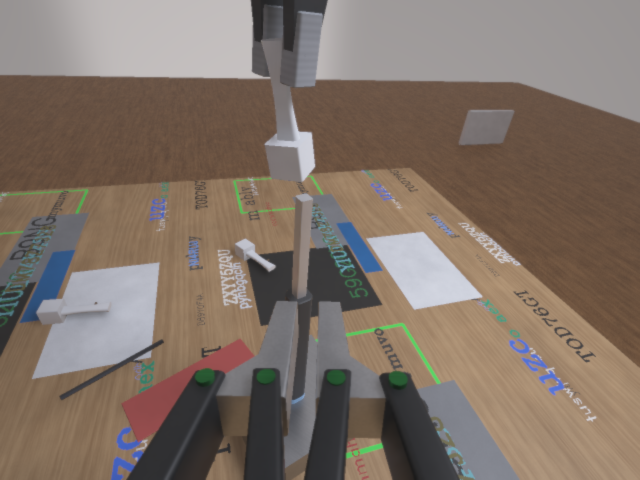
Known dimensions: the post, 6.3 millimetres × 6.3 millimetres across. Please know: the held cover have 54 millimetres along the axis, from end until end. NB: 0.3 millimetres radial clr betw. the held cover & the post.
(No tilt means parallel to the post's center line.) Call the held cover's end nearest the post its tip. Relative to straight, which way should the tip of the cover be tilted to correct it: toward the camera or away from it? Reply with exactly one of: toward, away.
toward
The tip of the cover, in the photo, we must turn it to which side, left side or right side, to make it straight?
left
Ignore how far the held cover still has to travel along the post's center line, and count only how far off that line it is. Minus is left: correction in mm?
5.4 mm
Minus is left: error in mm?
-5.4 mm
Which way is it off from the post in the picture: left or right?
Left
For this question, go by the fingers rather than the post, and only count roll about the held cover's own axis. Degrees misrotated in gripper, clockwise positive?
-25°
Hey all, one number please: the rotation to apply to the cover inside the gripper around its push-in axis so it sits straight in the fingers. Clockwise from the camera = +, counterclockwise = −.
25°
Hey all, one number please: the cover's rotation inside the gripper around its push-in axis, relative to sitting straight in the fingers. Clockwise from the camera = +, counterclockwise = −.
-25°
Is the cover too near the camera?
No
